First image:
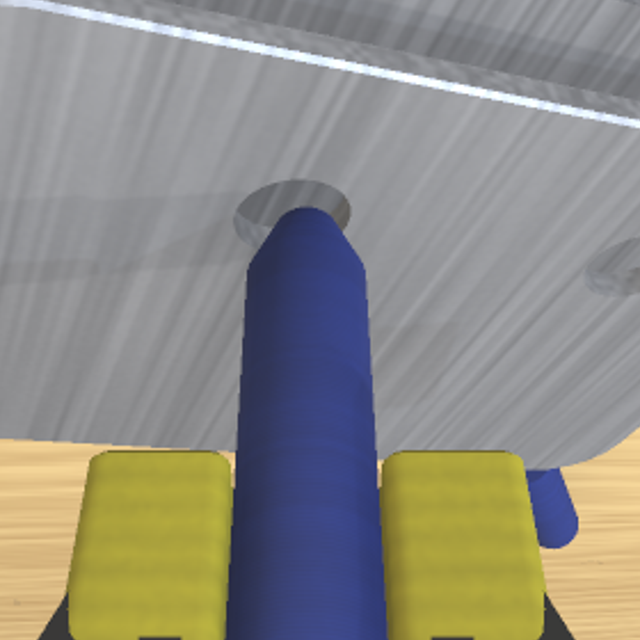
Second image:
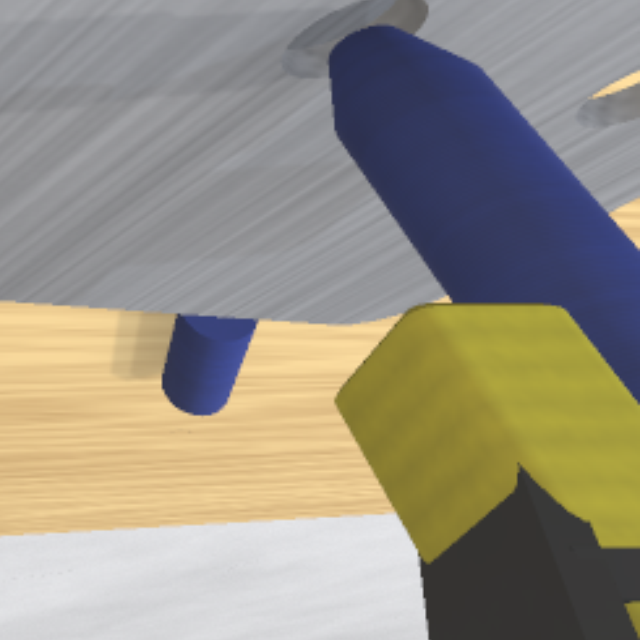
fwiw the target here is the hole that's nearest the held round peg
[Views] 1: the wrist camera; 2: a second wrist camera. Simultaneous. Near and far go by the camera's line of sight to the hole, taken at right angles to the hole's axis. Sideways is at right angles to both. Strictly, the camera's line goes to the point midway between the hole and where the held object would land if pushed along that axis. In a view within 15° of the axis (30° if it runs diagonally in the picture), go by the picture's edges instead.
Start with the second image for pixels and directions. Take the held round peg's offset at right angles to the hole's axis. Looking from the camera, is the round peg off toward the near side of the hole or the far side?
Far side
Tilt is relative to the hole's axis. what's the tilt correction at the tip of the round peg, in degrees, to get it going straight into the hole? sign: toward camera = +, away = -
+11°
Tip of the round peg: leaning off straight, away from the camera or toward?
Away
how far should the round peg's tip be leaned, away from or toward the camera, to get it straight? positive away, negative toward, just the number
-11°
